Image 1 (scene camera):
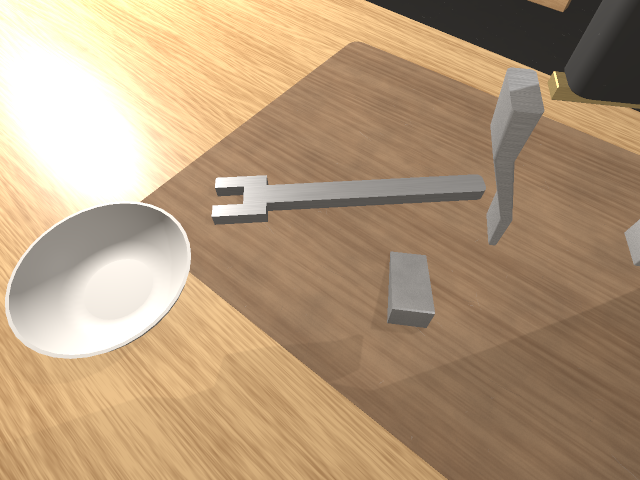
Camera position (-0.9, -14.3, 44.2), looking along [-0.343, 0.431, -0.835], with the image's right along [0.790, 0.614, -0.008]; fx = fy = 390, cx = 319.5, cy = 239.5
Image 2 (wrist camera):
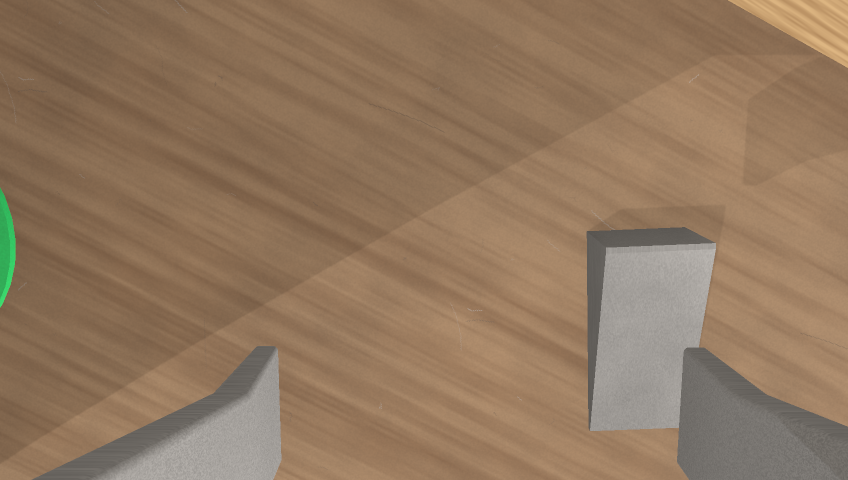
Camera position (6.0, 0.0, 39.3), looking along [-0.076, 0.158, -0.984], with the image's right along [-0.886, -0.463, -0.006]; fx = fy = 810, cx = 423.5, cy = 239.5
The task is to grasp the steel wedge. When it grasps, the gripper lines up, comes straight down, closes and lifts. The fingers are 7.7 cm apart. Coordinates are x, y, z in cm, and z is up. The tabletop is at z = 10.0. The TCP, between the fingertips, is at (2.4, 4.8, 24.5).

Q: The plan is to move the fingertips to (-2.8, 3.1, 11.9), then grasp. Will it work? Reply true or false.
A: true

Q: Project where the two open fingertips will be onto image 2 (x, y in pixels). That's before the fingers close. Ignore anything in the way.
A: (501, 295) and (724, 296)

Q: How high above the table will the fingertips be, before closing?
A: 1.9 cm

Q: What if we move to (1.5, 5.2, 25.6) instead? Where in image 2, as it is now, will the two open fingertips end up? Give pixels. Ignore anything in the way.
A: (304, 470) and (730, 472)

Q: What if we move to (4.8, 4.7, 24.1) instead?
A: (175, 340) and (570, 341)
